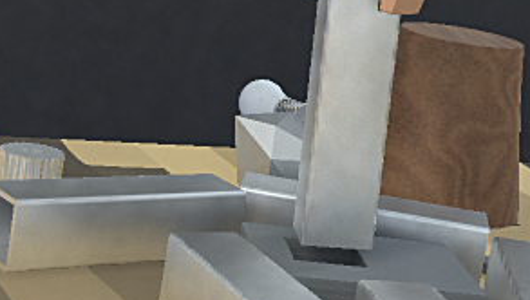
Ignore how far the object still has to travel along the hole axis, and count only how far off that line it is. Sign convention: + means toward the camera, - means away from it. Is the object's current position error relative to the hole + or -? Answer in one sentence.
The error is -.
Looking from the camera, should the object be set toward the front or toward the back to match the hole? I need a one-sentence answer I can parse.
It should be set toward the front.
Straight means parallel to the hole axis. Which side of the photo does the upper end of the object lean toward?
The left.
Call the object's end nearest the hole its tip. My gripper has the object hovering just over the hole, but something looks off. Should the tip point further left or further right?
Further left.
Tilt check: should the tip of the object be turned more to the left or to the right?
left
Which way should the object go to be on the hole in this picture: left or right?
left
